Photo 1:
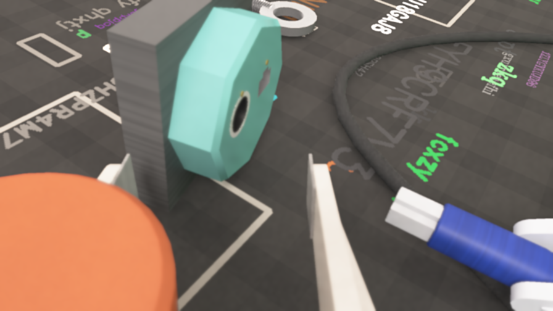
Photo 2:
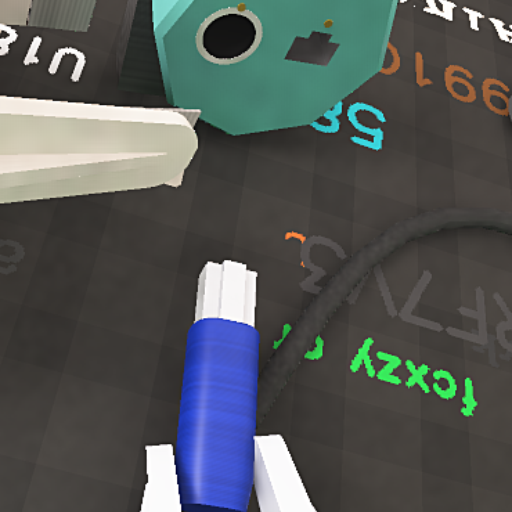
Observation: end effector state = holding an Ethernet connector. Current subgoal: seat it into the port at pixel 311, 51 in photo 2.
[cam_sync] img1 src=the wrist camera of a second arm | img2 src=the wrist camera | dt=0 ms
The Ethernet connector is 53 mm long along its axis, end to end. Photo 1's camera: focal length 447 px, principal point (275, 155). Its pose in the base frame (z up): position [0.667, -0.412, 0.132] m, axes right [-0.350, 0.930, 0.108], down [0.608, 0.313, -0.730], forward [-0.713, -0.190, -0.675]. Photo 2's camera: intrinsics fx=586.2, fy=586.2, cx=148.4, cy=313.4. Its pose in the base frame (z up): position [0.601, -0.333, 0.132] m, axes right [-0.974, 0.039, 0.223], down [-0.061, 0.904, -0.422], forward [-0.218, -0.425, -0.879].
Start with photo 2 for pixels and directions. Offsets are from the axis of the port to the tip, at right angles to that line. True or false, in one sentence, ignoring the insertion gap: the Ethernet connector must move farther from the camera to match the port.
False, it must not move farther from the camera.

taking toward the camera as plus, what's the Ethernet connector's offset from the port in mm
-2.9 mm

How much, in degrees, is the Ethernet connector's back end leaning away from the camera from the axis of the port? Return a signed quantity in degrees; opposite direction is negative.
-4

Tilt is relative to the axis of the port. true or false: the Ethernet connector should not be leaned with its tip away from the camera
true

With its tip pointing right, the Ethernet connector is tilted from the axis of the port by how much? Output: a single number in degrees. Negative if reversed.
8

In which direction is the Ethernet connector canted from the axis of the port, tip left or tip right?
Right
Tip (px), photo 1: (393, 203)
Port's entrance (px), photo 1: (264, 82)
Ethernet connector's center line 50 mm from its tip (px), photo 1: (546, 276)
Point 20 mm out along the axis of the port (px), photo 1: (314, 97)
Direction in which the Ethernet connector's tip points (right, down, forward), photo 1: [-0.86, -0.41, 0.30]
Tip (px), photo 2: (227, 273)
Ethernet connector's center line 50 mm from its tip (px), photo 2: (211, 496)
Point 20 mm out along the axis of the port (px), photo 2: (324, 110)
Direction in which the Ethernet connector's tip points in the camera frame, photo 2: [0.12, -0.89, 0.45]
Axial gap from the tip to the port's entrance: 57.9 mm
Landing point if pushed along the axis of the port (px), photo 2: (207, 87)
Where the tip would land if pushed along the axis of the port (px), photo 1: (237, 150)

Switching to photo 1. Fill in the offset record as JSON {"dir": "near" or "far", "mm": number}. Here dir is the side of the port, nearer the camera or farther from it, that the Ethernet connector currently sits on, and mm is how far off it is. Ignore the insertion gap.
{"dir": "near", "mm": 7.3}

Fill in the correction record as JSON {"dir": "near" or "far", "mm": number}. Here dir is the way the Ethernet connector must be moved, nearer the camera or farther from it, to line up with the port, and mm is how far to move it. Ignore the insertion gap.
{"dir": "far", "mm": 7.3}
